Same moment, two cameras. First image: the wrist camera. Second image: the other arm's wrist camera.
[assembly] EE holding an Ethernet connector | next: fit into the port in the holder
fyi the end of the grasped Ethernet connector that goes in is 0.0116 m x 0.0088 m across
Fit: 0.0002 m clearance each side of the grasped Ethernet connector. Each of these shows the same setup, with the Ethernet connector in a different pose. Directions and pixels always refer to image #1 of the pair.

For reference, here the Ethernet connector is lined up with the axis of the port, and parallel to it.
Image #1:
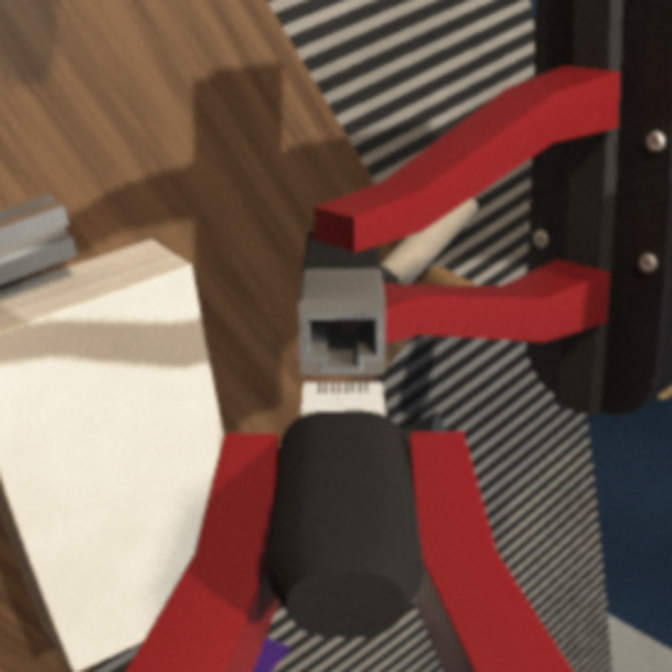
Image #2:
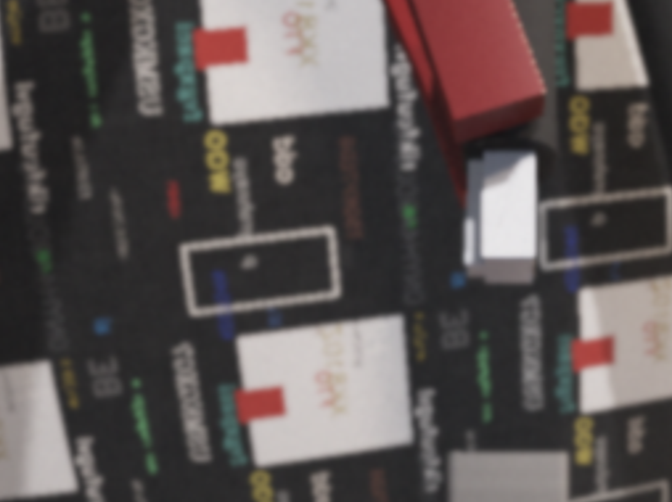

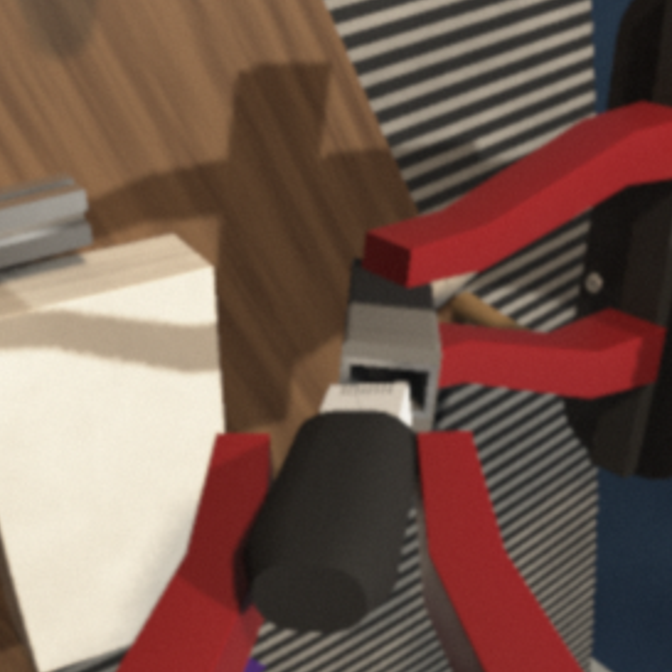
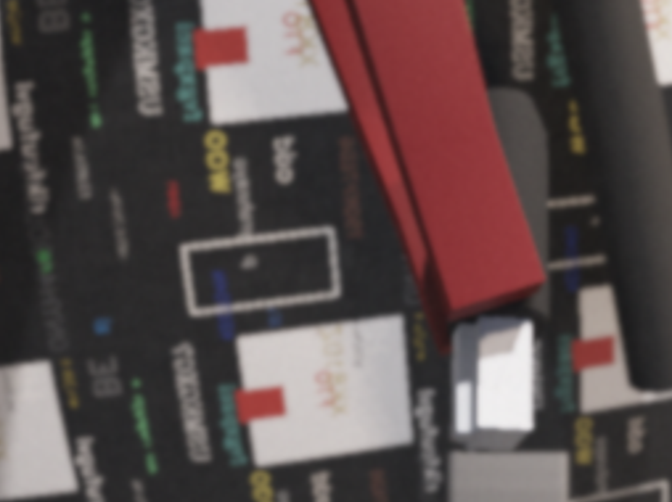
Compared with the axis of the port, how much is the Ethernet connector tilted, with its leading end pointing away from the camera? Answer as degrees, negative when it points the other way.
+1
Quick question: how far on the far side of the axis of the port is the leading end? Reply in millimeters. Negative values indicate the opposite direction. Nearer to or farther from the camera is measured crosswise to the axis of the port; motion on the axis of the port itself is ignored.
+1
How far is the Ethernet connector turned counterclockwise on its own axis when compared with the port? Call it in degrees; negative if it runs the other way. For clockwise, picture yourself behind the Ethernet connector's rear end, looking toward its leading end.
+12
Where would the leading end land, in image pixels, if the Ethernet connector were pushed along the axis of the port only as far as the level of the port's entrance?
(371, 394)

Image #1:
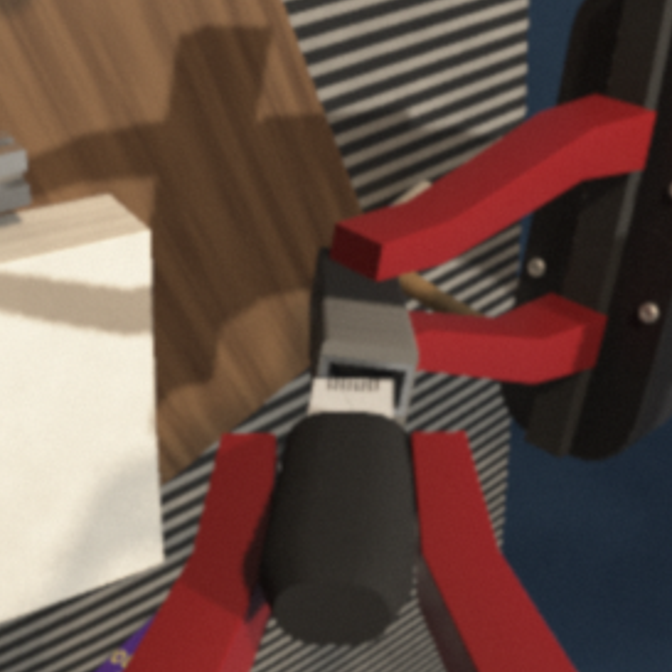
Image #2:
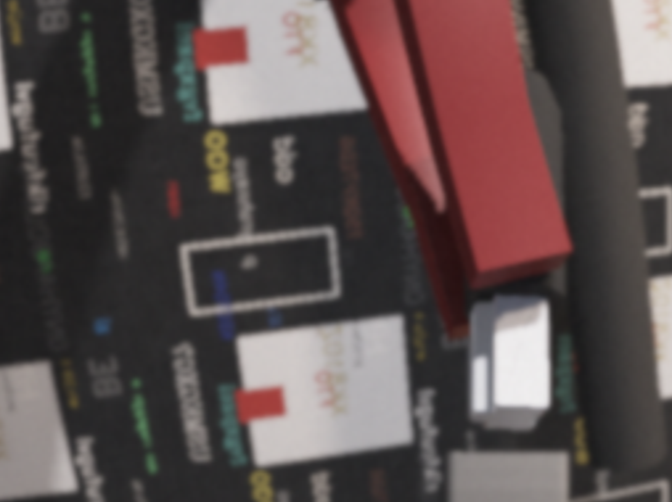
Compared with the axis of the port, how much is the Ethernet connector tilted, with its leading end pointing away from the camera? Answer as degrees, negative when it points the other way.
+1
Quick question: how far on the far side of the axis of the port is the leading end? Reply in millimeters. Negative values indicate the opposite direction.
-1
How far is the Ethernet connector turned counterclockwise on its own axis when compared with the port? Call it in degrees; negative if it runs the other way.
+9
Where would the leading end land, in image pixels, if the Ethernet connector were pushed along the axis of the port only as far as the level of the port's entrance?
(351, 379)

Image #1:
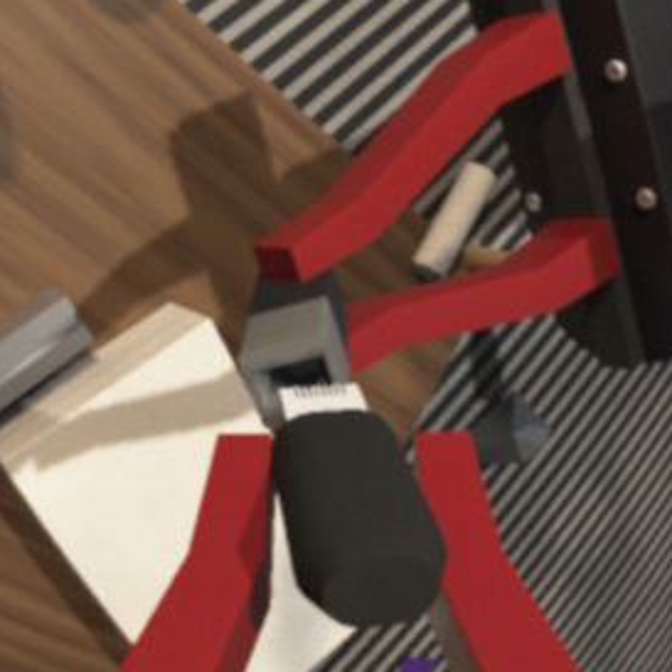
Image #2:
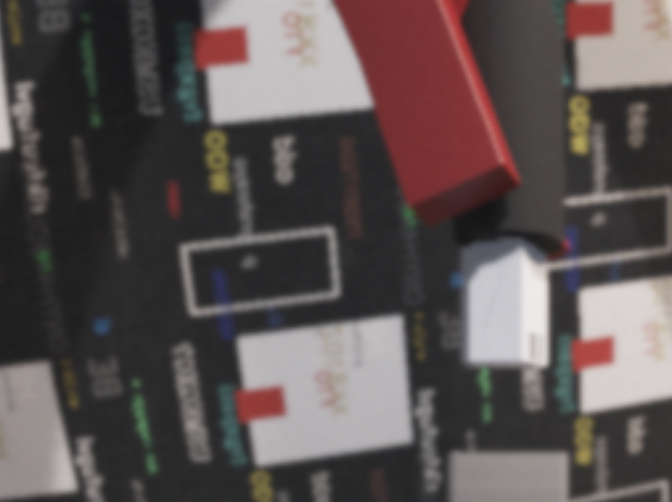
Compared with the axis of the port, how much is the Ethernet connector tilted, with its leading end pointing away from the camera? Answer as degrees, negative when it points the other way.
+3
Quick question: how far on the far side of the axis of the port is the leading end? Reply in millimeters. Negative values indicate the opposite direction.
-2
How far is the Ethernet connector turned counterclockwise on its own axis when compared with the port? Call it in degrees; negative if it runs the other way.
-16
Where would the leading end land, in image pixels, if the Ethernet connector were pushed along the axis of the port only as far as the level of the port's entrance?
(319, 374)

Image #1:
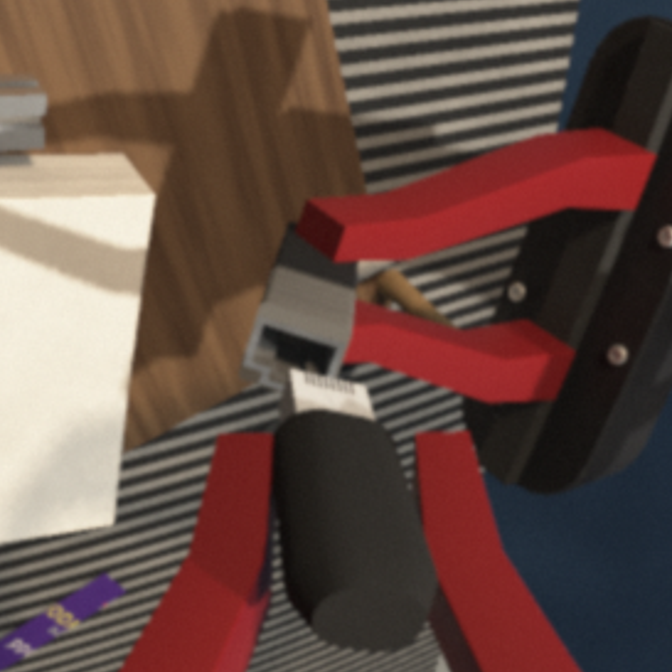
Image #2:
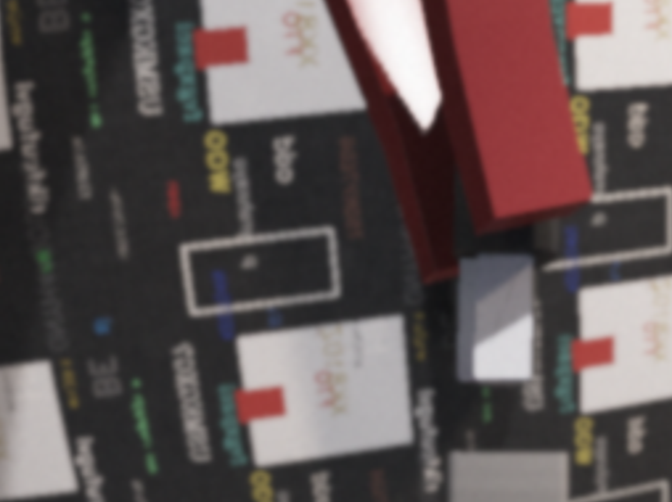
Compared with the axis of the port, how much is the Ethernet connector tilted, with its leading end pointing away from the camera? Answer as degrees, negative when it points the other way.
-1
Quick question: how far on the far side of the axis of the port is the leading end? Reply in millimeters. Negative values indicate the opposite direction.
+1
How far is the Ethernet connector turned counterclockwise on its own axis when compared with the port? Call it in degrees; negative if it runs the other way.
0
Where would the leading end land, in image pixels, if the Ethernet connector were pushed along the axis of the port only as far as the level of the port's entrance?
(325, 368)
